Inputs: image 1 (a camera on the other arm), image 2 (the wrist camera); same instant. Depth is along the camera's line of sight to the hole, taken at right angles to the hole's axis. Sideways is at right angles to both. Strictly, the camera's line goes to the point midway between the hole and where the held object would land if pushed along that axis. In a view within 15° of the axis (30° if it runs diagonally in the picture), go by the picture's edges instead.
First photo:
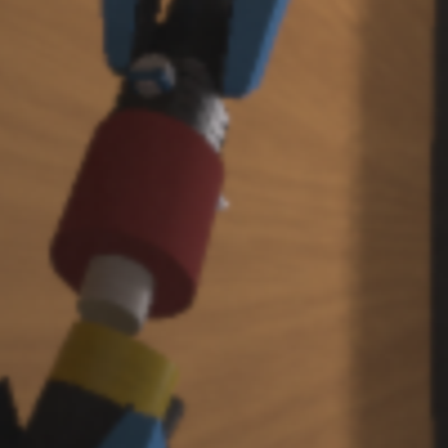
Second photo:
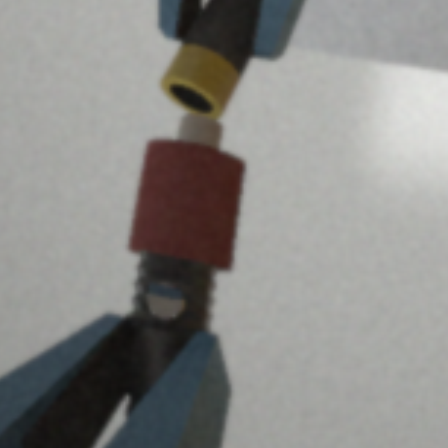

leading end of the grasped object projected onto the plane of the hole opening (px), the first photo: (97, 342)
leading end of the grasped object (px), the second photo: (202, 121)
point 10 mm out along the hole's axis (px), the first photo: (160, 269)
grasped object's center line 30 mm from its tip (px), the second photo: (174, 304)
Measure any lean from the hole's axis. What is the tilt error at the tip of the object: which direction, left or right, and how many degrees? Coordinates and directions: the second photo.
Left, 16°
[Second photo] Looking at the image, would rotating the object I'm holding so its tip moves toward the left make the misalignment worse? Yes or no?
Yes
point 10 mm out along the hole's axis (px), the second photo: (164, 148)
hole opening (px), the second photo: (191, 98)
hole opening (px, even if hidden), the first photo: (125, 350)
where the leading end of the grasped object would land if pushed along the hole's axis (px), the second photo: (209, 107)
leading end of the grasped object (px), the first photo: (108, 318)
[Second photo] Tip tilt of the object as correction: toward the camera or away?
As correction, the tip should be tilted 5° away from the camera.
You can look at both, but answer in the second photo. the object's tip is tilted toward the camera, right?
yes
